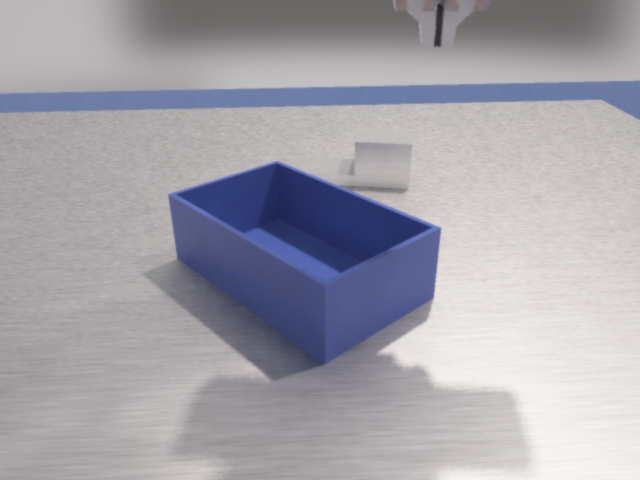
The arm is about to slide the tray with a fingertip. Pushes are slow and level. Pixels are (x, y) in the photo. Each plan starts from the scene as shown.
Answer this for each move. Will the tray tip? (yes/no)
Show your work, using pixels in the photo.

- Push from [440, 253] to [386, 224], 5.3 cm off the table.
Center of mass: [297, 253]
The push is 5.3 cm up, and the edge of the base is 9.1 cm past the center of mass.
Tipping takes table friction over about 1.7, and most tables have less.
Answer: no

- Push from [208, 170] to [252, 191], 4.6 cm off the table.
Center of mass: [297, 253]
The push is 4.6 cm up, and the edge of the base is 9.0 cm past the center of mass.
Tipping takes table friction over about 2.0, and most tables have less.
Answer: no
